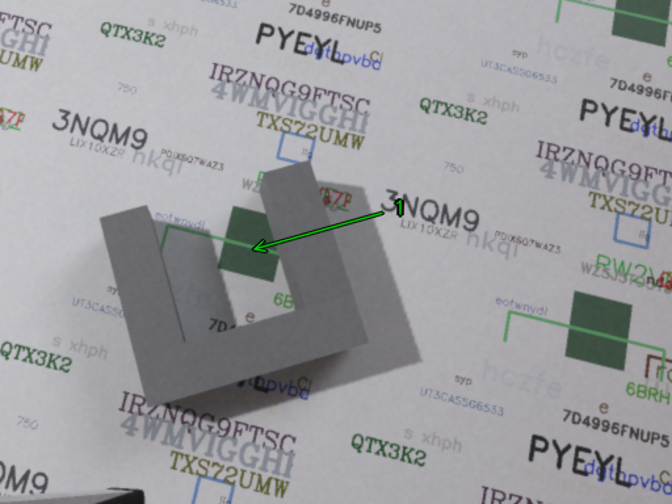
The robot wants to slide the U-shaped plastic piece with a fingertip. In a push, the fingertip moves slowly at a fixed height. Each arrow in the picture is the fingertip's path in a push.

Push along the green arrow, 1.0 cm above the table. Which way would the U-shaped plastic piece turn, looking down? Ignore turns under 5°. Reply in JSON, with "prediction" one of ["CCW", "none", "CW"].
{"prediction": "CCW"}
